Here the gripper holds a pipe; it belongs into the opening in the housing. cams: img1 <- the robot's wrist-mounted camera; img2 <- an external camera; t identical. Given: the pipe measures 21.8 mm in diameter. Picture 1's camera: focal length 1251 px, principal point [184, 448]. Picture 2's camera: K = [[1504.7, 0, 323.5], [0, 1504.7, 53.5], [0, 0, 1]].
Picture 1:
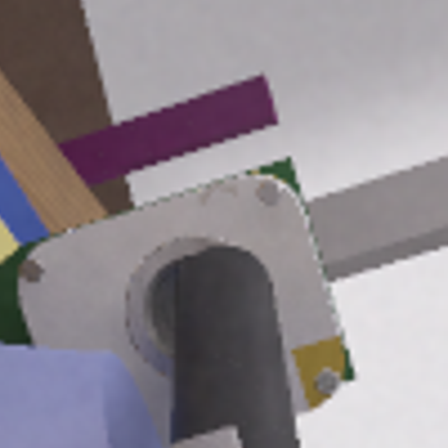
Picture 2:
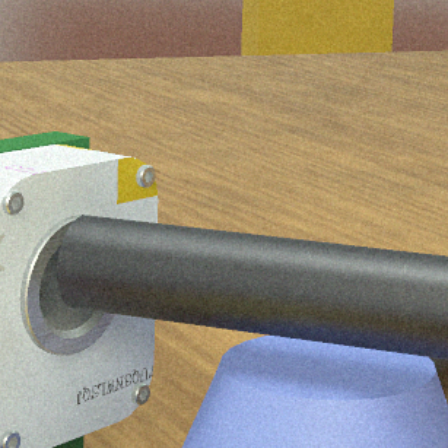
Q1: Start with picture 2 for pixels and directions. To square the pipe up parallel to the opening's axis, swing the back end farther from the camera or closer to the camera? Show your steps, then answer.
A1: Tip at [80, 261]
50 mm back along its center line: [278, 286]
If it were straight, that would be at [247, 302]
The difference has a component of 34.1 px farther from the camera
At about 2.68 px/mm, that's 34.1 / 2.68 = 12.7 mm
Its back end leans asin(12.7 / 50) = 15° that way, so its tip points closer to the camera
=> closer
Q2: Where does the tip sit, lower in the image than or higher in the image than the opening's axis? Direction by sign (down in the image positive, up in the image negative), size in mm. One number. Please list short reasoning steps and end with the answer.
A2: Tip at [80, 261], opening at [78, 286]
Gap along the axis ≈ 3.1 mm
Pushed straight in, it lands at [70, 259]
Its miss has a component of 24.3 px up in the image
Scale that way ≈ 4.3 px/mm
Offset = 24.3 / 4.3 = 5.7 mm
=> -5.7
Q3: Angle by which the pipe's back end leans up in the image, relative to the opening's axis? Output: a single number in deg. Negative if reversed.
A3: +6
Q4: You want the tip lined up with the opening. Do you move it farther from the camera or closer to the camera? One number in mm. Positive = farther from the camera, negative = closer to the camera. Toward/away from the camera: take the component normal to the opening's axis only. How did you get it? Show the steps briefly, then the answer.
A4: Tip at [80, 261], opening at [78, 286]
Gap along the axis ≈ 3.1 mm
Pushed straight in, it lands at [70, 259]
Its miss has a component of 14.1 px closer to the camera
Scale that way ≈ 2.91 px/mm
Offset = 14.1 / 2.91 = 4.8 mm
=> +4.8
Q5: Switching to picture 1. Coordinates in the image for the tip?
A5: [223, 292]
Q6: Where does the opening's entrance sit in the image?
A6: [198, 311]
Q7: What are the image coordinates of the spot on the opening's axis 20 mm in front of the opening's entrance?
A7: [189, 323]
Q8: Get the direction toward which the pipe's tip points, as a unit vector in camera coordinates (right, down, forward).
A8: [0.00, -0.48, 0.88]
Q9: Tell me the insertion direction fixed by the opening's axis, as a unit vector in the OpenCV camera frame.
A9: [0.10, -0.23, 0.97]
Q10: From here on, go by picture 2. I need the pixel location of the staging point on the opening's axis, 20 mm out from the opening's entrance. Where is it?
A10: [140, 302]
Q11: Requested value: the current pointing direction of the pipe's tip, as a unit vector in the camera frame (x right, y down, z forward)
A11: [-0.94, -0.06, 0.33]
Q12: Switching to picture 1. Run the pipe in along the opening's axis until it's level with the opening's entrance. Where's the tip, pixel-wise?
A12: [224, 290]
